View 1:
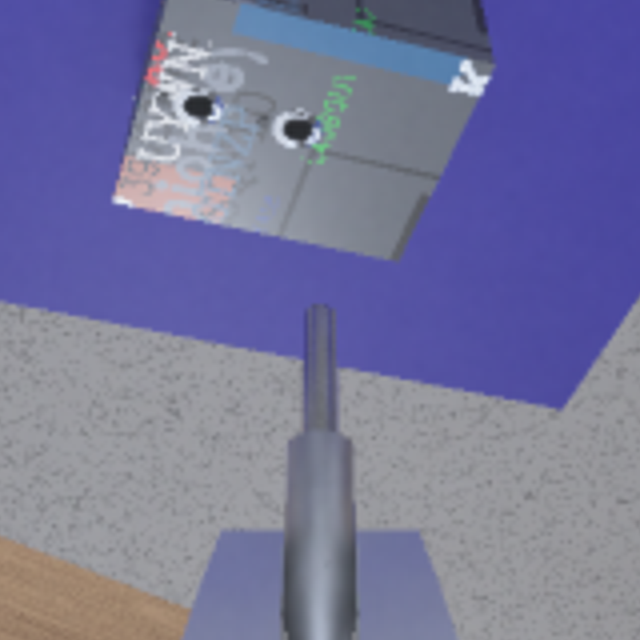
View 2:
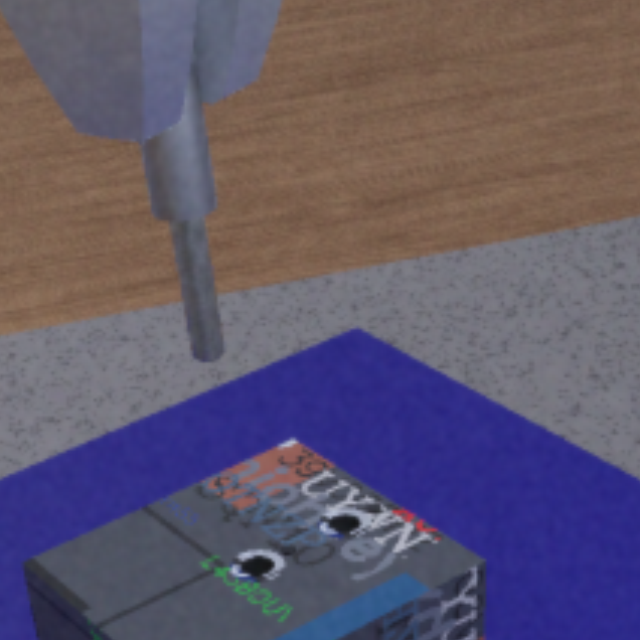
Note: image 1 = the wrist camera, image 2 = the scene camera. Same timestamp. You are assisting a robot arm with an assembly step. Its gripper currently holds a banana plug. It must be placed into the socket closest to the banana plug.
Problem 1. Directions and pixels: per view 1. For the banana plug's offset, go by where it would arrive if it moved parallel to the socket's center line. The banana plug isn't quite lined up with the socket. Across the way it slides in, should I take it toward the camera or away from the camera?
toward

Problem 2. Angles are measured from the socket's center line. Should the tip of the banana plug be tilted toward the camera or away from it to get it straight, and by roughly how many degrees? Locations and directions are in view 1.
Away from the camera, 4°

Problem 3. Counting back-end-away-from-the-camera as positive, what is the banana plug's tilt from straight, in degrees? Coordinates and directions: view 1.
4 degrees

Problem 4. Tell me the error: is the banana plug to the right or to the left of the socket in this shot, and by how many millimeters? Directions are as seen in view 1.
To the right, 3.2 millimeters

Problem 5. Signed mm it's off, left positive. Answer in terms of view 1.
-3.2 mm

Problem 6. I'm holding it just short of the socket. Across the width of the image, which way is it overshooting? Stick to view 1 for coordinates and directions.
To the right.
